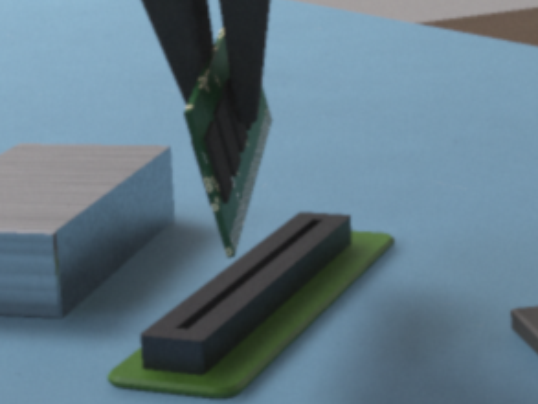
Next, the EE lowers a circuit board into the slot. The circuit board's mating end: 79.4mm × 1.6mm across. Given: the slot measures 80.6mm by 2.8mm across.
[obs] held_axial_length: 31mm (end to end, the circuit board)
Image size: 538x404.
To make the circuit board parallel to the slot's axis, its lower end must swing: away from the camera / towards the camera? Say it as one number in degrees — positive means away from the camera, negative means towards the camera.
-6

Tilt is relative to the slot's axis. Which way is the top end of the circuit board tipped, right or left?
It's tipped left.

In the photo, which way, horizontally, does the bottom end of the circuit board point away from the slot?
Right

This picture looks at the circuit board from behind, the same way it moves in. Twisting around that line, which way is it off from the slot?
Counterclockwise.

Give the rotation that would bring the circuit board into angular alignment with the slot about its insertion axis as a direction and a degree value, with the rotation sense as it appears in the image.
clockwise 15 deg

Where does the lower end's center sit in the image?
(252, 182)

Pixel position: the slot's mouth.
(257, 268)

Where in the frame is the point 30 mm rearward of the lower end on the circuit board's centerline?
(214, 54)

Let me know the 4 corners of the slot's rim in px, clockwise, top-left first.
(176, 327), (312, 219), (322, 220), (189, 328)

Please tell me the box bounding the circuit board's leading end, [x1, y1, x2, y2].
[228, 123, 271, 255]

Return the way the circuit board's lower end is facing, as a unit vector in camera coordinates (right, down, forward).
[0.27, 0.93, 0.26]

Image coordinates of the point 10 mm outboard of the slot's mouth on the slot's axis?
(255, 224)

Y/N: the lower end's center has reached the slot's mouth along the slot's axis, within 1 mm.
No

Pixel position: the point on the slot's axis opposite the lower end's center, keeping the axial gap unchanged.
(253, 181)

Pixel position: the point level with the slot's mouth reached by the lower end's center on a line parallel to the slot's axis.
(256, 268)
